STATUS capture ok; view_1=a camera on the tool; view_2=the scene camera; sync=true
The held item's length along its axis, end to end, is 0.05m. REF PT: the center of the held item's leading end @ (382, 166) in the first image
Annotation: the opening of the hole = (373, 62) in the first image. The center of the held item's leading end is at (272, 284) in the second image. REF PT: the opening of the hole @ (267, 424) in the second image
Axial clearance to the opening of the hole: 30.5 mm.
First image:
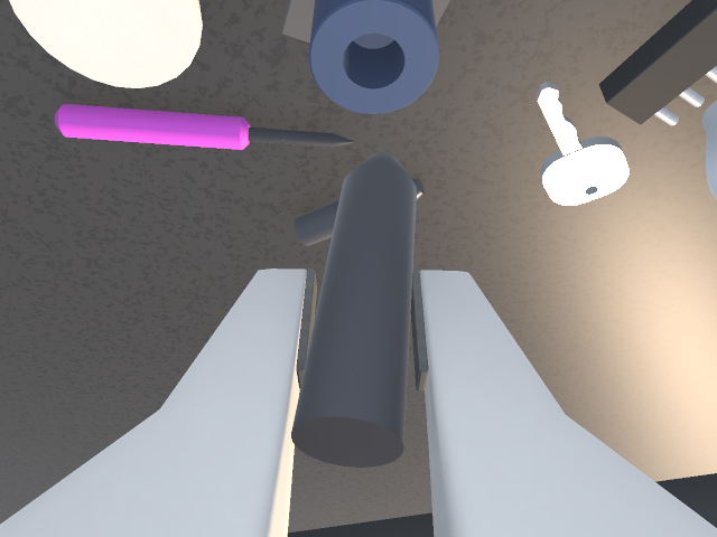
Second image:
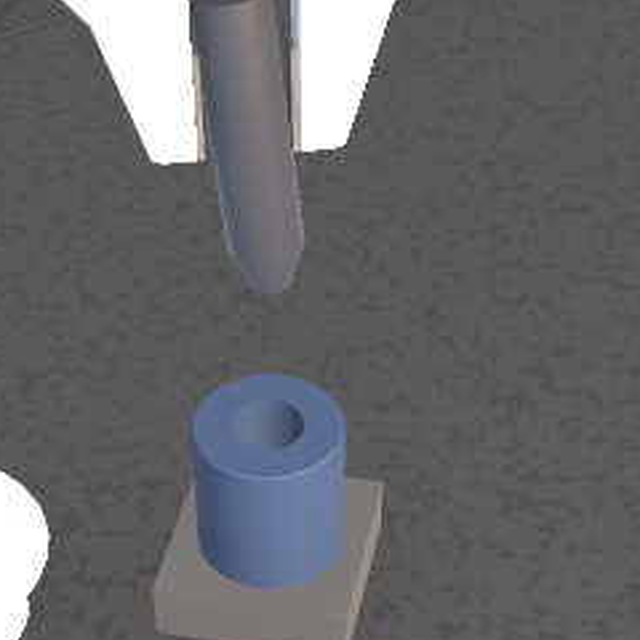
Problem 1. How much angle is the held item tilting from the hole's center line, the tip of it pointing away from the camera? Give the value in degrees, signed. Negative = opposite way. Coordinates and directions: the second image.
-7
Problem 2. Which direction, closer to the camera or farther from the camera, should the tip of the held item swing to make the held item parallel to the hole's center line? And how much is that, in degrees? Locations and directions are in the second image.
Farther, 7°
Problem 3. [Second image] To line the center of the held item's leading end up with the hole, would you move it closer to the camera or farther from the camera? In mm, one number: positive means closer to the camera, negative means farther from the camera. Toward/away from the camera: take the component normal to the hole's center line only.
0.3
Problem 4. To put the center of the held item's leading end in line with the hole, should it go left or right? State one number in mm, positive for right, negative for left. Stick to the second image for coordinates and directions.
-1.4
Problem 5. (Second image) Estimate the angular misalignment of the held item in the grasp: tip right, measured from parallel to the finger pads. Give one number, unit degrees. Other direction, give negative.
5
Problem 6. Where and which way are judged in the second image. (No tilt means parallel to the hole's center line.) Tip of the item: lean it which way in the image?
Left
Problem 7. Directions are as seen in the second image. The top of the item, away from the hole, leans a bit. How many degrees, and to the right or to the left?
6° to the left
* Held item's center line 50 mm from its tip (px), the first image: (347, 443)
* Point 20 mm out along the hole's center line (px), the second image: (265, 335)
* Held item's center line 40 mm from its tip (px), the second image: (237, 53)
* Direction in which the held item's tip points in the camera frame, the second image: [0.11, 0.77, 0.63]
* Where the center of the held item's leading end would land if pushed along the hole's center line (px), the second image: (275, 423)
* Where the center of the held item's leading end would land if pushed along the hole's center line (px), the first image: (380, 62)
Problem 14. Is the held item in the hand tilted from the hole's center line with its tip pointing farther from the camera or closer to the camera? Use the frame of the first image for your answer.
Farther
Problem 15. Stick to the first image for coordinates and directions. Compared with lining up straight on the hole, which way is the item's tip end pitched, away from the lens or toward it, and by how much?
Away from the lens, 8°
